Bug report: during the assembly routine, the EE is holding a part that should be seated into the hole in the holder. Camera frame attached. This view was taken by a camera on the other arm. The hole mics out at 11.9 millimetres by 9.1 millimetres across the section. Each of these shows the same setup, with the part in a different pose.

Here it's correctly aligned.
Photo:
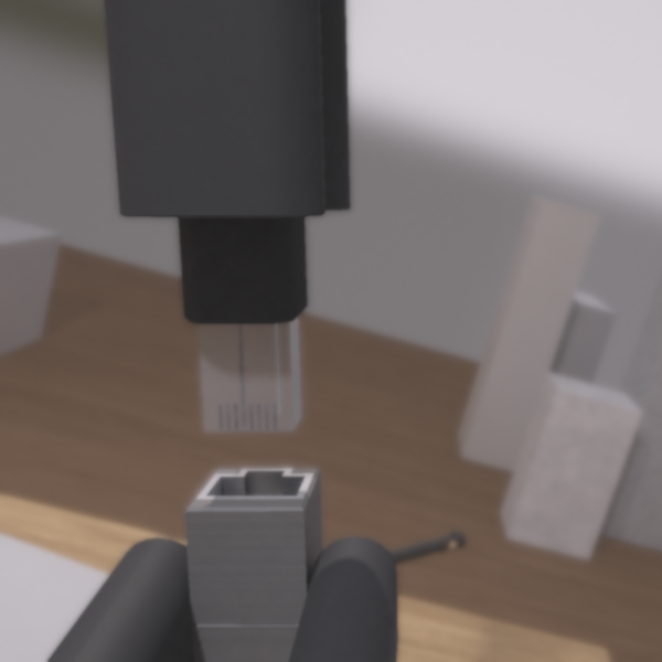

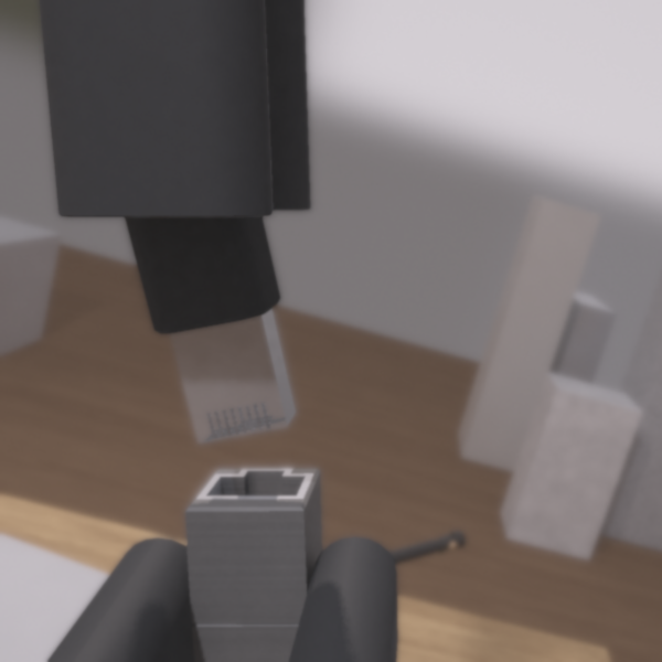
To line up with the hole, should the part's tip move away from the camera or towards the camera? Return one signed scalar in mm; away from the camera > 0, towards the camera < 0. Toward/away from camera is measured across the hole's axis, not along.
2.5
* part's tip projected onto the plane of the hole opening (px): [252, 493]

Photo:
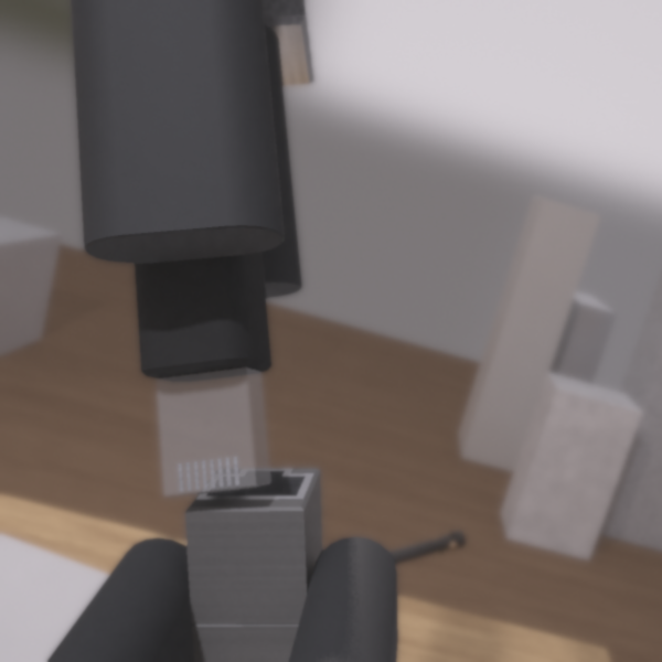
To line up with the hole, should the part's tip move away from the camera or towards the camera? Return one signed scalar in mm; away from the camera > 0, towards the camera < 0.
5.6
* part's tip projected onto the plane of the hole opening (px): [220, 506]

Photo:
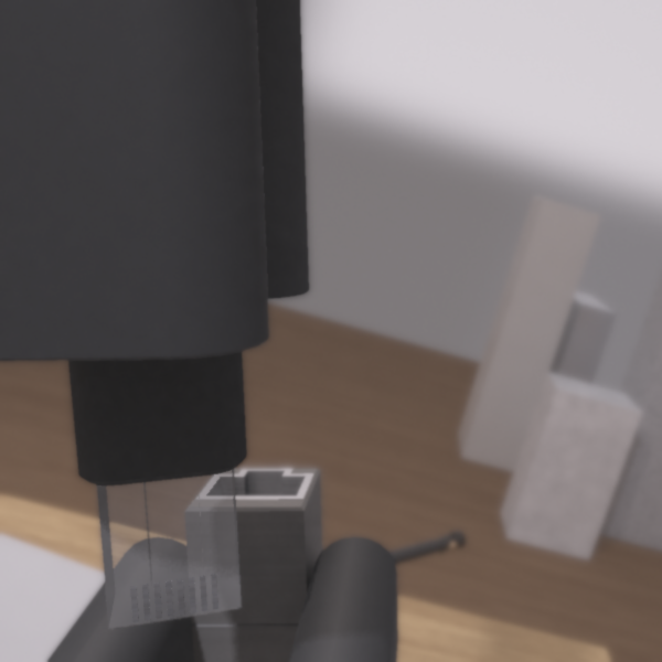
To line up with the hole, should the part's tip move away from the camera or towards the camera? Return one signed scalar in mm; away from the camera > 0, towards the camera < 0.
28.5
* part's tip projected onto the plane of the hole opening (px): [177, 605]

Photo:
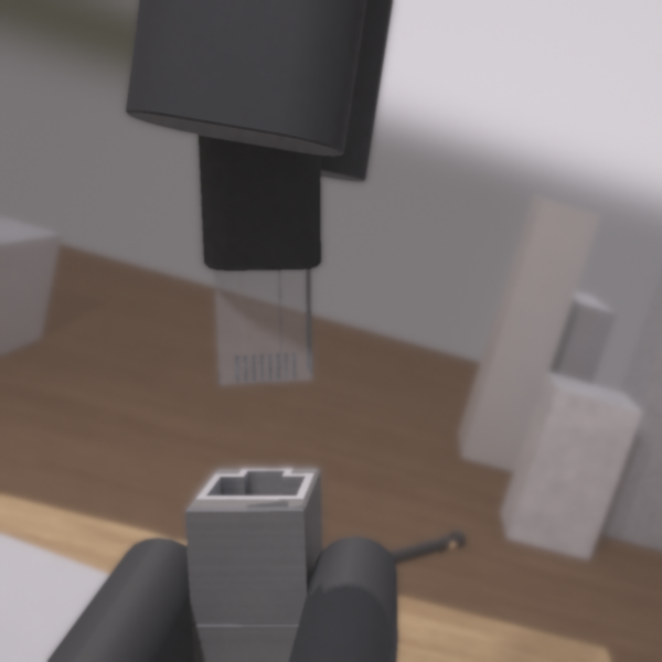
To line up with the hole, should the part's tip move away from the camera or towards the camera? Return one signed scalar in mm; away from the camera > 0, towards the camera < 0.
1.8
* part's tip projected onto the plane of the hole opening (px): [269, 490]

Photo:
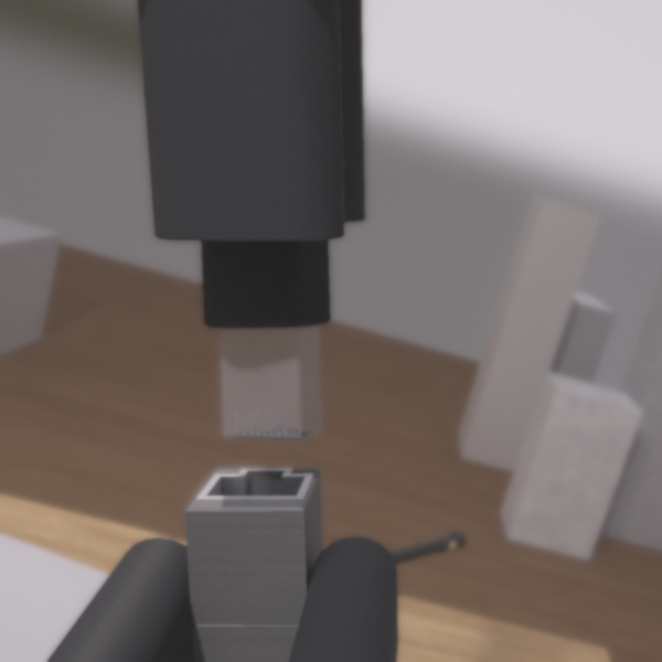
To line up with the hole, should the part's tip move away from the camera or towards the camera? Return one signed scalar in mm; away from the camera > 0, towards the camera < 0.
-1.7
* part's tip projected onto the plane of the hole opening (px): [275, 480]

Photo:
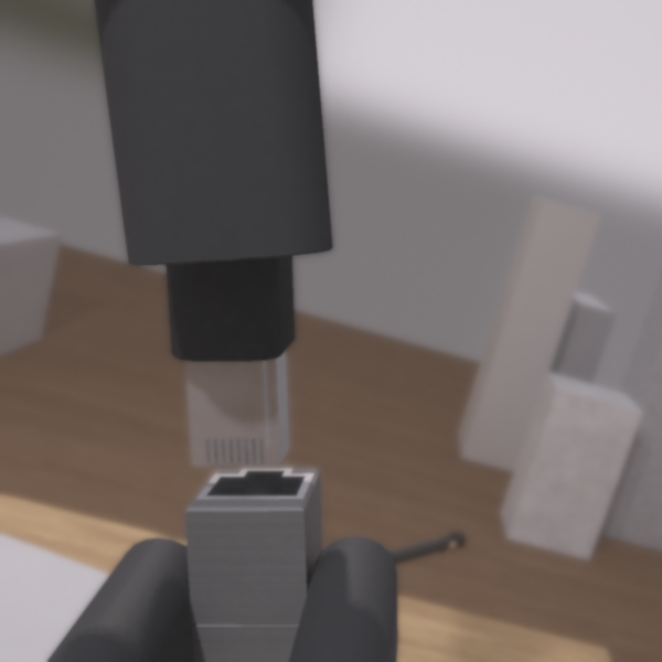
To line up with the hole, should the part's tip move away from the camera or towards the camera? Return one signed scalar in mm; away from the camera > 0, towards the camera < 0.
-0.6
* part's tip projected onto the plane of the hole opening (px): [243, 485]

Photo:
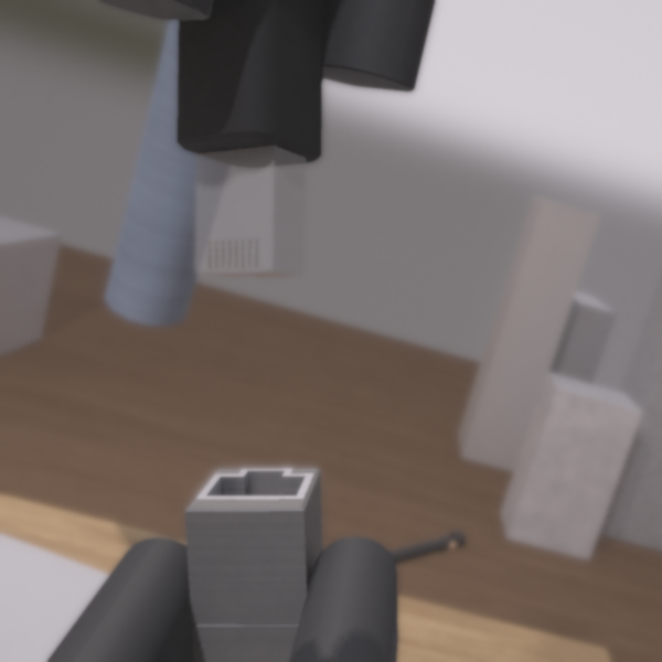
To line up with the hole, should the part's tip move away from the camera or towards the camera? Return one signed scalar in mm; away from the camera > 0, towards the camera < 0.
3.9
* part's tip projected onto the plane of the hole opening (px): [260, 497]
